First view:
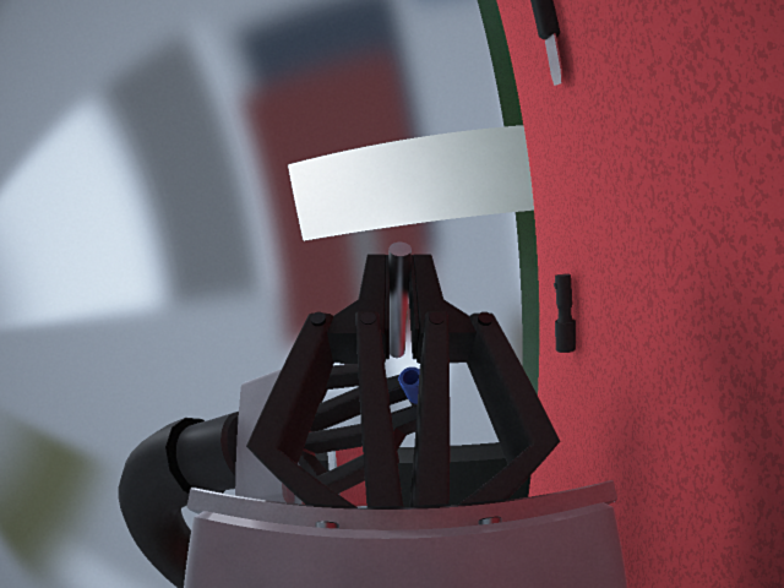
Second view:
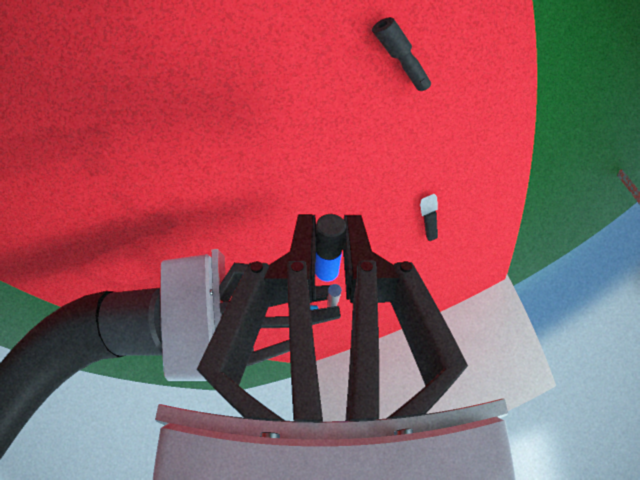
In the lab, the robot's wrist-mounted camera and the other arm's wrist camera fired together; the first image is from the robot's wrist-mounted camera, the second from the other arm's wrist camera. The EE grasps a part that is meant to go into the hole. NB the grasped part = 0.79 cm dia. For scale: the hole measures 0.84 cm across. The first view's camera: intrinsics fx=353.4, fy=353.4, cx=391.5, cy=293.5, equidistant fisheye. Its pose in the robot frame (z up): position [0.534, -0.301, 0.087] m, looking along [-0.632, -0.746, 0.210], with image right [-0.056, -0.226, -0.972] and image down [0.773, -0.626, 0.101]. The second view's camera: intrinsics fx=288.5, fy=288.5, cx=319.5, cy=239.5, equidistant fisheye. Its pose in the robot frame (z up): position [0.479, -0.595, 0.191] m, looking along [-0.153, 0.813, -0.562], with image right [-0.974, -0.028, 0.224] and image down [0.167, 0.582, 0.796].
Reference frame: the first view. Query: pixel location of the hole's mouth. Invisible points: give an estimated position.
(410, 377)
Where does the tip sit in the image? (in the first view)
(396, 351)
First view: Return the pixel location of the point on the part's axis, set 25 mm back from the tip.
(398, 317)
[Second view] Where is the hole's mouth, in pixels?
(326, 271)
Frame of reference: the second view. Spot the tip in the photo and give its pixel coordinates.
(335, 290)
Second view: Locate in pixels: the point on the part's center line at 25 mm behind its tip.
(333, 297)
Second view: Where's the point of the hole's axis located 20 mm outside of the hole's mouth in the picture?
(325, 288)
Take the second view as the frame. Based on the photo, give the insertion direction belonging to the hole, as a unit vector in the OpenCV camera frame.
[0.03, -0.59, -0.81]
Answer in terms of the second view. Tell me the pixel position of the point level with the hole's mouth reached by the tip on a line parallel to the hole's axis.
(337, 274)
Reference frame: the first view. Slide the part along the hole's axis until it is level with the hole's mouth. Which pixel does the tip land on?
(404, 368)
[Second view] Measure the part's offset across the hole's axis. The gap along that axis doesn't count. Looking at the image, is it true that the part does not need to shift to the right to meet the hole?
Yes
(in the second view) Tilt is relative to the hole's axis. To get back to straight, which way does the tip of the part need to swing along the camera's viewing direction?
Away from the camera
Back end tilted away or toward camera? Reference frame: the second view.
away
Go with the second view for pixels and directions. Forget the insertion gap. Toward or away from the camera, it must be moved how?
Away from the camera
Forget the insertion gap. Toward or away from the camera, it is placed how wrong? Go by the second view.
Too much toward the camera
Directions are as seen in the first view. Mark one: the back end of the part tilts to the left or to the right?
right
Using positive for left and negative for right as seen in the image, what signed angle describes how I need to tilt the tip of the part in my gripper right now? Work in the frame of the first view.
-15°
